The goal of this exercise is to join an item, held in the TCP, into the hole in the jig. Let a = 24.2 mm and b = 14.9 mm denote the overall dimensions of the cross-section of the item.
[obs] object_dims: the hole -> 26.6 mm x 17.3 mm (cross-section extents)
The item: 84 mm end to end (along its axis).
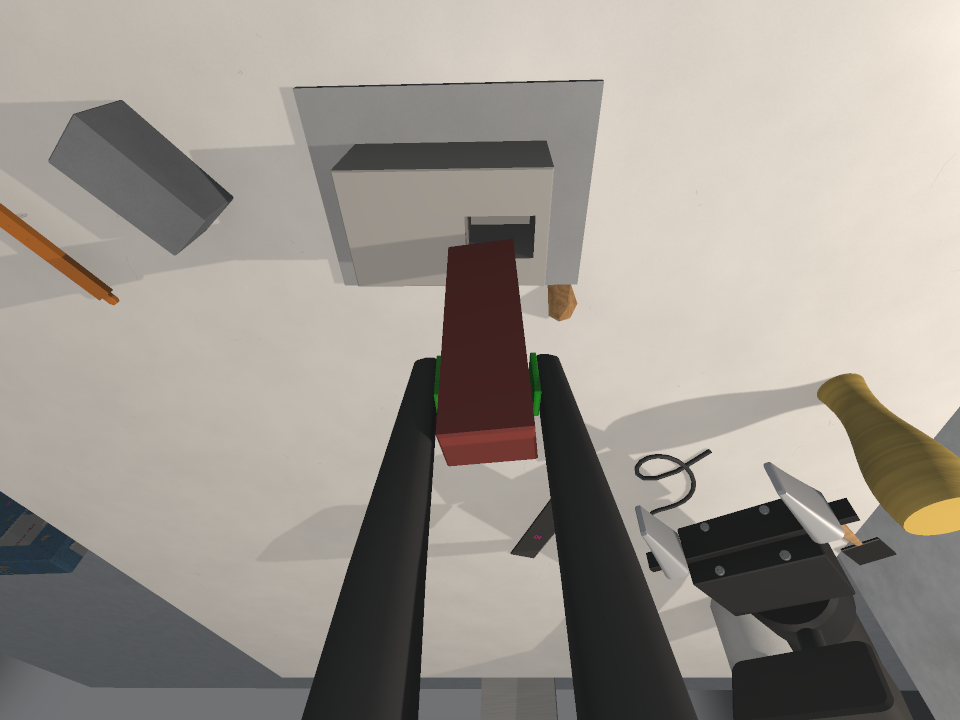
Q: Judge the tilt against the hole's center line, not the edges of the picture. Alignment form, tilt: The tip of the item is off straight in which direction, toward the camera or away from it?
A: The tip is off straight by 6° toward the camera.
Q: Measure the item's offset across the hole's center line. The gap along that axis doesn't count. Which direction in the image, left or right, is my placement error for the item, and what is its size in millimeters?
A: Left, 6 mm
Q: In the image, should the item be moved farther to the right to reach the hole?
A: Yes
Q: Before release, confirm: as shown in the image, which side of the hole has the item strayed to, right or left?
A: Left
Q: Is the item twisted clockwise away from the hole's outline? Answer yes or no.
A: No
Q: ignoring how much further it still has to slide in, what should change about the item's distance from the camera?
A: make it closer
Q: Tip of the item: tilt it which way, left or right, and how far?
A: 3° to the right
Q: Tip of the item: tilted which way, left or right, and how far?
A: 3° to the left
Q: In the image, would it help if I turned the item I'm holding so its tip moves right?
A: Yes
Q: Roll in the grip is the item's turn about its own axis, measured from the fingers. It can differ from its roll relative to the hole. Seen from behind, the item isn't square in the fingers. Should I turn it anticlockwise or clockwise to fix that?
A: clockwise
